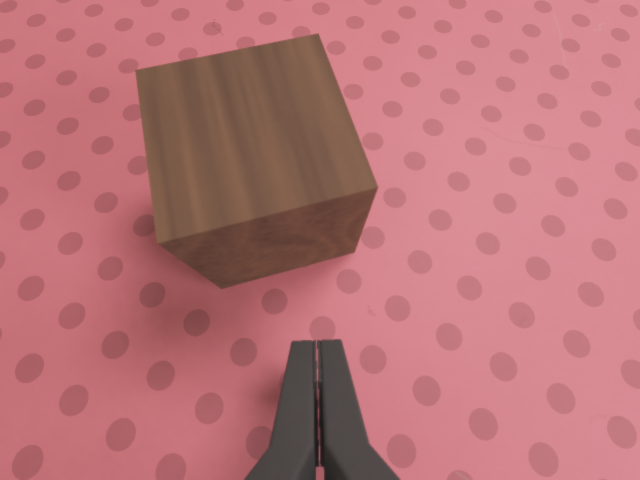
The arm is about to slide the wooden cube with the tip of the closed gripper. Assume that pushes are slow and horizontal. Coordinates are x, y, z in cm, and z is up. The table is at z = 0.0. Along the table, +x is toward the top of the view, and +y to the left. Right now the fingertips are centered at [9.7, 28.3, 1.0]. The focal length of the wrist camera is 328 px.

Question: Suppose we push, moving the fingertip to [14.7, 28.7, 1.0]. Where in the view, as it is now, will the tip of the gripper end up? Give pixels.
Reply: [307, 201]

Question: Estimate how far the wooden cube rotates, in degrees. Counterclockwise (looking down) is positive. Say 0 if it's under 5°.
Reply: 24
